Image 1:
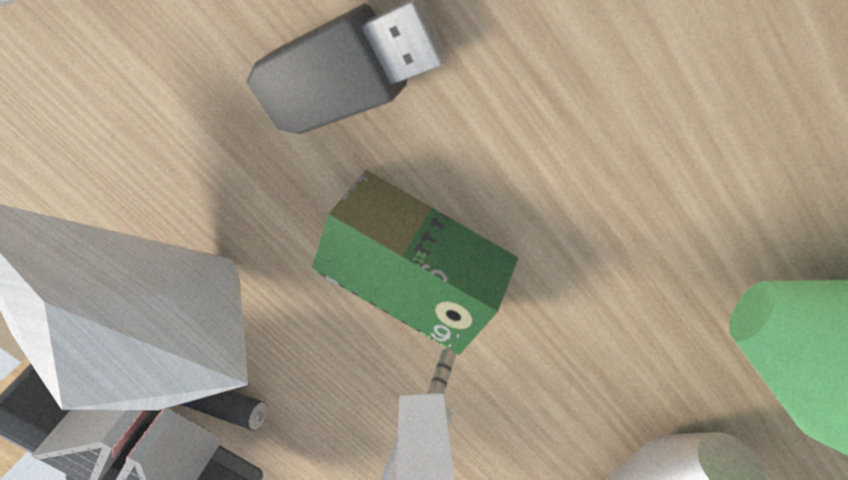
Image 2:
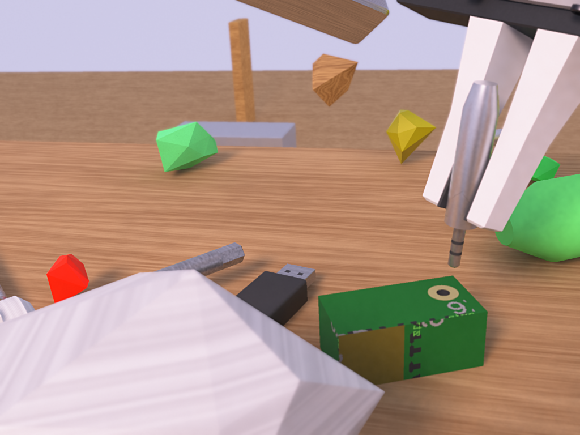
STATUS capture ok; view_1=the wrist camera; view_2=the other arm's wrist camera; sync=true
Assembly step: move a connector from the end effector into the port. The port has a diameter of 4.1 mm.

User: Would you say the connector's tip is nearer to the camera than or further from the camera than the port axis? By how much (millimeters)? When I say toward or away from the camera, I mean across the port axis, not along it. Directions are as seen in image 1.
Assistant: further, 0.8 mm
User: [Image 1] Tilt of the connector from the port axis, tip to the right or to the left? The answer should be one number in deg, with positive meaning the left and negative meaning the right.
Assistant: 5
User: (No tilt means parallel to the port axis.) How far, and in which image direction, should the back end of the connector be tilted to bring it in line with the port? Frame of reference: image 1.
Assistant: 5° to the left
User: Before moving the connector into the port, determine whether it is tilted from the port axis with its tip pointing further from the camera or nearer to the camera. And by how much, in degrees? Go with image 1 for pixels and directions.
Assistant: nearer, 3°
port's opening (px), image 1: (453, 315)
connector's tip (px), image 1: (449, 351)
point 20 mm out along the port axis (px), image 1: (421, 385)
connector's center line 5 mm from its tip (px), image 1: (443, 370)
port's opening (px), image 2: (443, 292)
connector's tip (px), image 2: (453, 265)
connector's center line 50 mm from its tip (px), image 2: (482, 98)
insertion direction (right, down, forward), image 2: [0.05, 0.92, 0.39]
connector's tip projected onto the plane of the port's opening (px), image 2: (451, 292)
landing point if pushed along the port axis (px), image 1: (462, 321)
